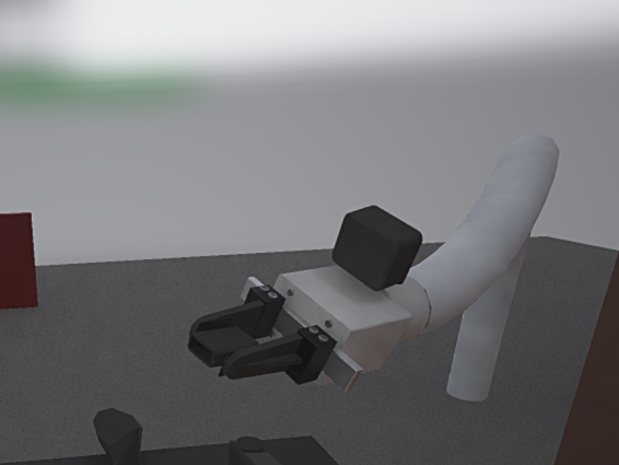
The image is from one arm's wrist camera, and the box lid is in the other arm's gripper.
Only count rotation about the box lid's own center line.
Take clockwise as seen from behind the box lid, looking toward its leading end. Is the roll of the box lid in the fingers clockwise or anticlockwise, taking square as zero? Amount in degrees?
11° clockwise

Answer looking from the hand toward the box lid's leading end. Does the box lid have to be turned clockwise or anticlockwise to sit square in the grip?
Anticlockwise

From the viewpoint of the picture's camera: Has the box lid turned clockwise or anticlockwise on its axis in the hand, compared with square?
Anticlockwise

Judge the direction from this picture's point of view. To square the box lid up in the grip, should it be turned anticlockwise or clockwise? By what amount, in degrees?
11° clockwise
